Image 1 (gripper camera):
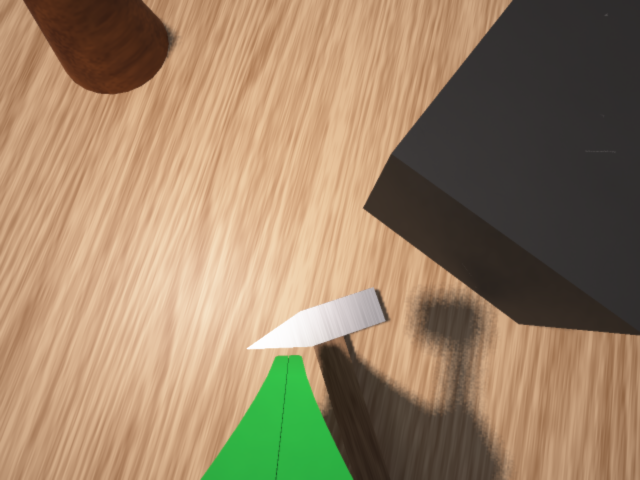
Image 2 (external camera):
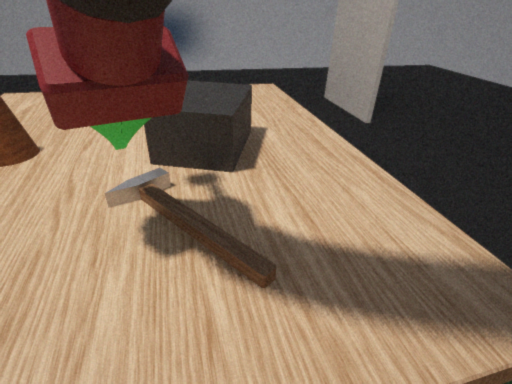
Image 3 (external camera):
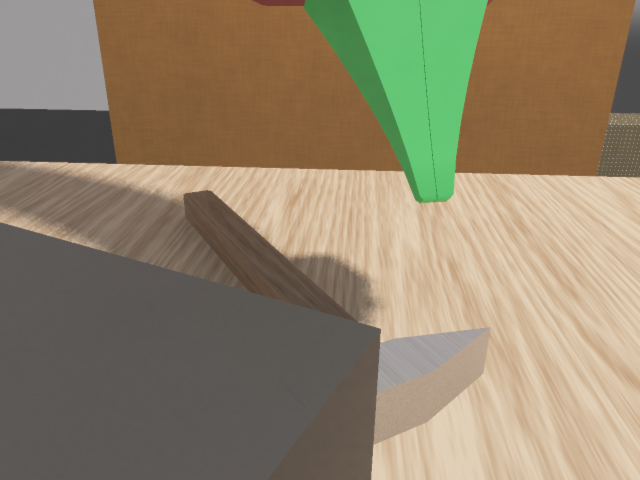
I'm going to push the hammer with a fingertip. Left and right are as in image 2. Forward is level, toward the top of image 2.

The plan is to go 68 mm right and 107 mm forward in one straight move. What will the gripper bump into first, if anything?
The box
